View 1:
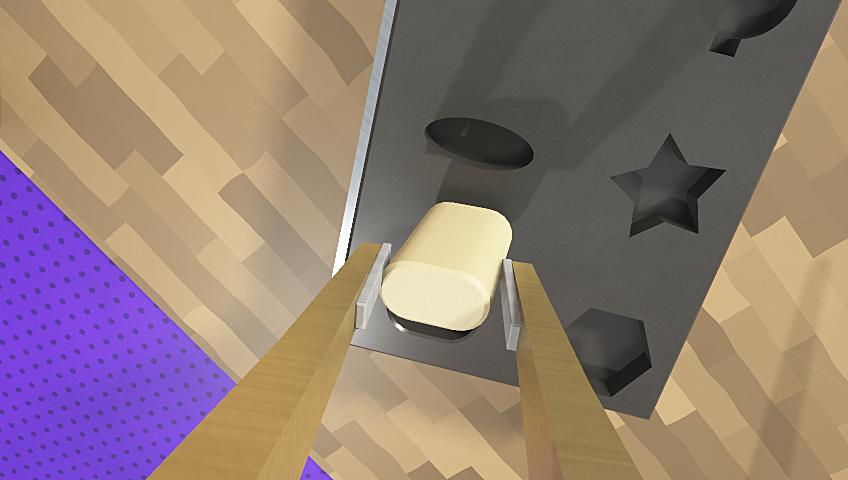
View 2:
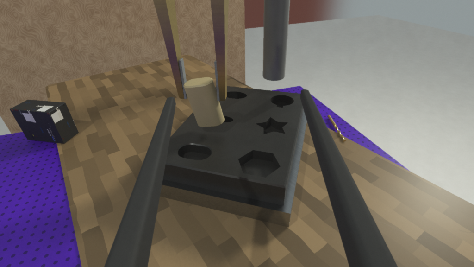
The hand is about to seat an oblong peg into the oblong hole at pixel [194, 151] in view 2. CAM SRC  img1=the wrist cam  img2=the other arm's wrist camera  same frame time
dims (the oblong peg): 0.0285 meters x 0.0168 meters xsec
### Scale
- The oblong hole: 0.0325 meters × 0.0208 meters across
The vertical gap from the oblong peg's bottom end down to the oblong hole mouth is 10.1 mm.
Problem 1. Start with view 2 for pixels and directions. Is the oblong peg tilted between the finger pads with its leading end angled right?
yes

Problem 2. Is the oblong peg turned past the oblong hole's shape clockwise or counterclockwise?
counterclockwise

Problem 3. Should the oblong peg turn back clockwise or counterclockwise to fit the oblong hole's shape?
clockwise

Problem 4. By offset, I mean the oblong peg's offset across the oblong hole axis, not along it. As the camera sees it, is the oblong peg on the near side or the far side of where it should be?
the far side

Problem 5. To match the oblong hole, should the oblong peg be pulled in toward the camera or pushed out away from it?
Pulled in

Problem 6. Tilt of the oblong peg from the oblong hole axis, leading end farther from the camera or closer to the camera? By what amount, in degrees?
farther, 1°

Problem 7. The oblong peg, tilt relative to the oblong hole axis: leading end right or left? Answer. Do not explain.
right

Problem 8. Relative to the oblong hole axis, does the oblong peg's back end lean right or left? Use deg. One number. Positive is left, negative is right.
11

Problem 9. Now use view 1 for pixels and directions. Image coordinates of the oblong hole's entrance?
(433, 311)

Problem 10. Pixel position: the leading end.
(467, 228)

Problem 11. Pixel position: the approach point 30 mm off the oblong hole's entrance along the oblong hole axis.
(427, 355)

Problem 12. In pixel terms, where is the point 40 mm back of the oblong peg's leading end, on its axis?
(438, 286)

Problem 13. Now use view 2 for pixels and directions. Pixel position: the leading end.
(211, 122)

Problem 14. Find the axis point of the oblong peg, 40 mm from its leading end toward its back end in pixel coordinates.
(199, 88)

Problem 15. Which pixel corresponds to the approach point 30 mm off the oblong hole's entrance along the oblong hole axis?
(190, 124)

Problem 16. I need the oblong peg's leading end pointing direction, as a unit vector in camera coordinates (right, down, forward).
[0.21, 0.78, 0.59]

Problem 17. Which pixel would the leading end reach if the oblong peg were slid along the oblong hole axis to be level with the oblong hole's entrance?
(212, 130)

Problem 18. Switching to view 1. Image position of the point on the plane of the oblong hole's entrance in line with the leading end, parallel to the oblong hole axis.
(468, 219)

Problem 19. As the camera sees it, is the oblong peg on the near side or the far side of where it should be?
the near side
